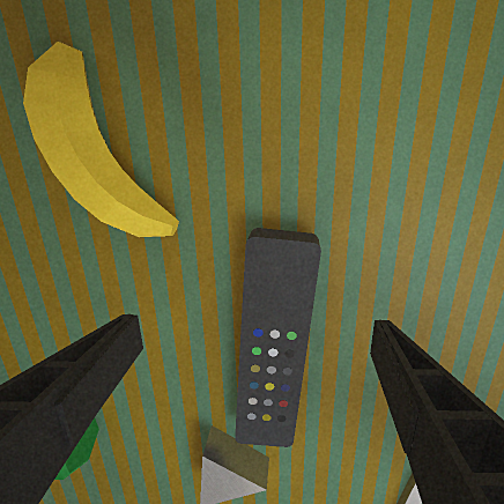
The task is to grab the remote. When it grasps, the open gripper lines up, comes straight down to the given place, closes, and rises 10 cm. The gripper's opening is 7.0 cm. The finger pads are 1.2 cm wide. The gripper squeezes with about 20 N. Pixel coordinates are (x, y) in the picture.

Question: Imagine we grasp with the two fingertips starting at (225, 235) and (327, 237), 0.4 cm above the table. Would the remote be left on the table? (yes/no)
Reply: no
